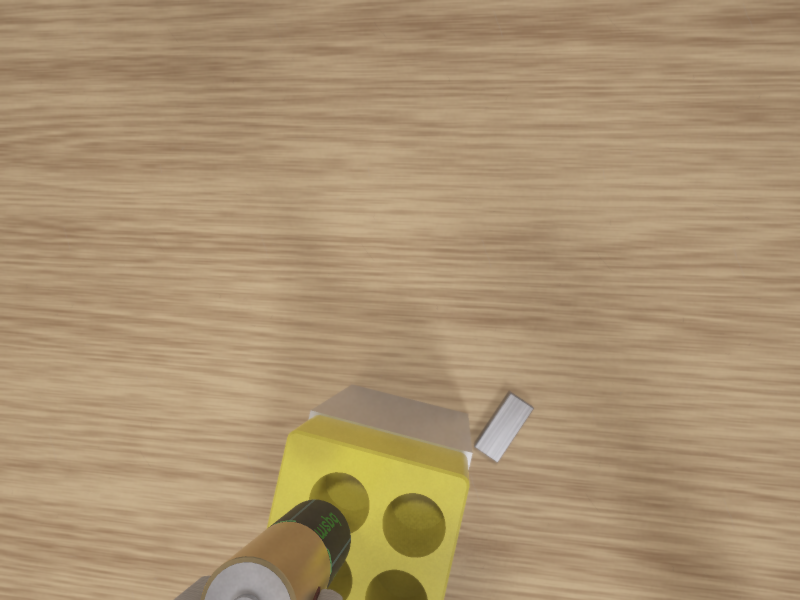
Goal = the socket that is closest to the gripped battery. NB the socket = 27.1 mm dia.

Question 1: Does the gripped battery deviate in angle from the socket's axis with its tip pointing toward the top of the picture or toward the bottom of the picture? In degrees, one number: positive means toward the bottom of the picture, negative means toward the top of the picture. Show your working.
Tip at (315, 537)
30 mm back along its center line: (280, 576)
If it were straight, that would be at (282, 588)
The difference has a component of 11.5 px toward the top of the picture
At about 3.52 px/mm, that's 11.5 / 3.52 = 3.3 mm
Its rear end leans asin(3.3 / 30) = 6° that way, so its tip points toward the bottom of the picture
So: 6

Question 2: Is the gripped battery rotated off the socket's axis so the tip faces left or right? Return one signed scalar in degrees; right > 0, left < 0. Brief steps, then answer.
Tip at (315, 537)
30 mm back along its center line: (280, 576)
If it were straight, that would be at (282, 588)
The difference has a component of 2.4 px left
At about 3.33 px/mm, that's 2.4 / 3.33 = 0.7 mm
Its rear end leans asin(0.7 / 30) = 1° that way, so its tip points right
So: 1

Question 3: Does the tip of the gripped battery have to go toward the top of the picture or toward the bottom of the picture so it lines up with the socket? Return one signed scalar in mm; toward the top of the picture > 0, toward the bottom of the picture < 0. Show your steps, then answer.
Tip at (315, 537), socket at (338, 503)
Gap along the axis ≈ 35.3 mm
Pushed straight in, it lands at (341, 497)
Its miss has a component of 6.0 px toward the top of the picture
Scale that way ≈ 2.34 px/mm
Offset = 6.0 / 2.34 = 2.6 mm
So: -2.6

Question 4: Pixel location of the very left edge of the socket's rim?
(308, 502)

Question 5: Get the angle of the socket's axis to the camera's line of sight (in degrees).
27°

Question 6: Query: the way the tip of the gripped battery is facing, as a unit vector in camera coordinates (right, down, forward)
[0.14, 0.13, 0.98]
